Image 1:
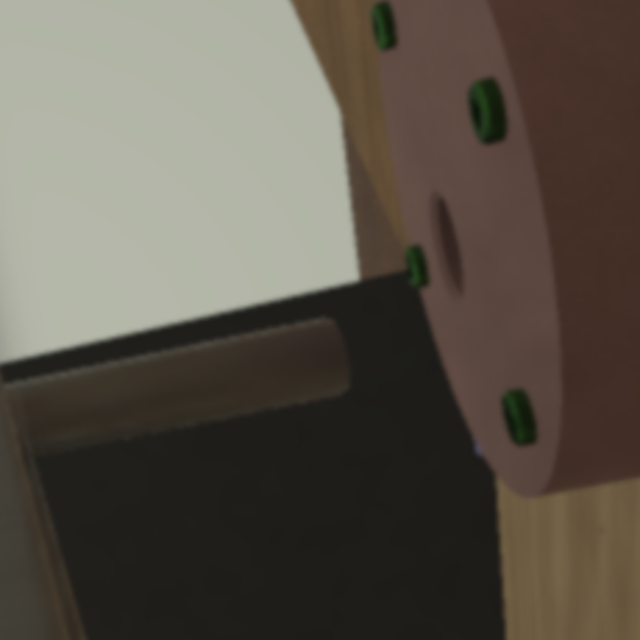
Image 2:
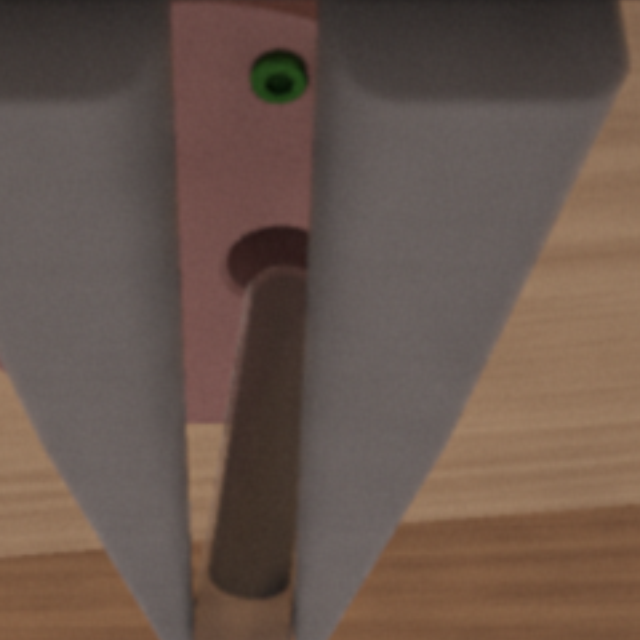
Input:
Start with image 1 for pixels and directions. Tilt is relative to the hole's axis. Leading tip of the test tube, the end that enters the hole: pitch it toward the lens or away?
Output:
Toward the lens
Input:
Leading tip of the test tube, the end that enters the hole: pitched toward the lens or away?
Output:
Away
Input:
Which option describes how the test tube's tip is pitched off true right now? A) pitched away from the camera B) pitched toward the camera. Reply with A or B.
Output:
A
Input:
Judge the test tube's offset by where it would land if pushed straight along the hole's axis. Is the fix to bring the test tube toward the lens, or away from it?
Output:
Away from the lens, 10.4 mm.
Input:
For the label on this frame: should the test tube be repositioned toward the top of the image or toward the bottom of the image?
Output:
Top
